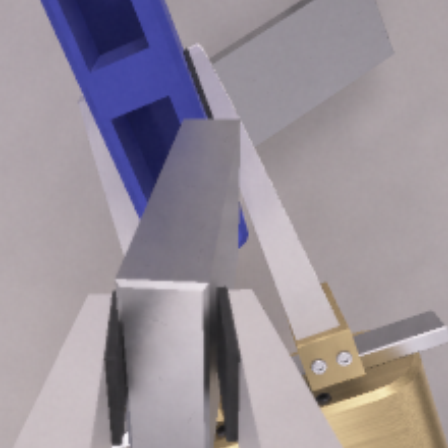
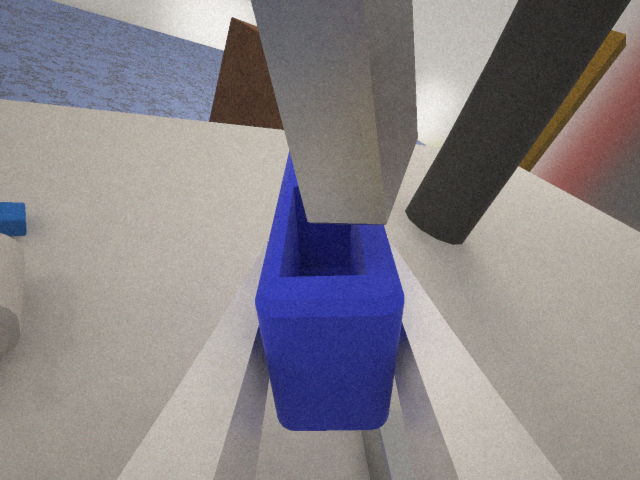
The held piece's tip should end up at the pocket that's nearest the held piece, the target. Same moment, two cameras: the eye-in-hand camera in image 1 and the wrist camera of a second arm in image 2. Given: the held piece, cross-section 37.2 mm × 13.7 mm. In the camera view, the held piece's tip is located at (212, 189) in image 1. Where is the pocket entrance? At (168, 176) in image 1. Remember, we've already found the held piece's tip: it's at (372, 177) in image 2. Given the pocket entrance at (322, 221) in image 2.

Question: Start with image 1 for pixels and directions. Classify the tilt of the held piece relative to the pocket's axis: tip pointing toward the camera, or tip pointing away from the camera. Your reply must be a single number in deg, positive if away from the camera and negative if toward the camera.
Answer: -3
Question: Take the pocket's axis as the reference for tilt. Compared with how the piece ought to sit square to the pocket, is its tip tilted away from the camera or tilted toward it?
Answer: Toward it
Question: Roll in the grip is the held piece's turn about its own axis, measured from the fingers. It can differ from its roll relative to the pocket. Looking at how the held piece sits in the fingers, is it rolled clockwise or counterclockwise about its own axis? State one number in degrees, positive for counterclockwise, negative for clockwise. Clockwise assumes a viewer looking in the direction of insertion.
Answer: 0
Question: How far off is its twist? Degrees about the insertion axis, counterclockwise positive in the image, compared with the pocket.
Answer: -20
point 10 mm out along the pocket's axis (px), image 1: (168, 188)
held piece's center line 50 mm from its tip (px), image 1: (189, 288)
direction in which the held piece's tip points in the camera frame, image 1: [0.15, -0.50, 0.85]
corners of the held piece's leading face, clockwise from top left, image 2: (365, 146), (414, 143), (383, 225), (314, 223)
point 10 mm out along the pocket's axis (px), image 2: (321, 182)
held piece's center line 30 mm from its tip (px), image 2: (350, 3)
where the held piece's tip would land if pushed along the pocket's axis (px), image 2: (369, 228)
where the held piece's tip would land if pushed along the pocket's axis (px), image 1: (209, 174)
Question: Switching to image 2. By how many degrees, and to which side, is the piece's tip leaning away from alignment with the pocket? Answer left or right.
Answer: 9 degrees, right
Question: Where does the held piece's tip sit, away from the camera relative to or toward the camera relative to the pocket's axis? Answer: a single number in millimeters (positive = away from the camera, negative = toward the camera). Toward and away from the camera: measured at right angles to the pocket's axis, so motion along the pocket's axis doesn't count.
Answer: -3.1
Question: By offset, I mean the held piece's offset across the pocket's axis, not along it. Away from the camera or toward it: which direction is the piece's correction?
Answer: Away from the camera.
